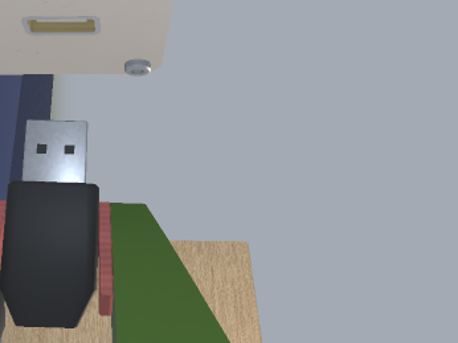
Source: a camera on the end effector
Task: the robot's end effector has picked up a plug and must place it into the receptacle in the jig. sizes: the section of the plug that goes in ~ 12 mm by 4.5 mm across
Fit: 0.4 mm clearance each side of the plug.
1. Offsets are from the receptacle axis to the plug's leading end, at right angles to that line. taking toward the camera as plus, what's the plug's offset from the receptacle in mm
-10.6 mm
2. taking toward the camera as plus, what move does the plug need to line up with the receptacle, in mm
+10.6 mm
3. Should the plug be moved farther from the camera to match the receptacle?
No
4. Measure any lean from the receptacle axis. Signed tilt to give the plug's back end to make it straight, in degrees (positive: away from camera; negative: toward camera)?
-4°
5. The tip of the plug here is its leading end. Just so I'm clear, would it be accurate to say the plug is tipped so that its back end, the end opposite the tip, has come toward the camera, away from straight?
No
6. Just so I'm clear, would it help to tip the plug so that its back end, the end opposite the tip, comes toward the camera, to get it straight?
Yes
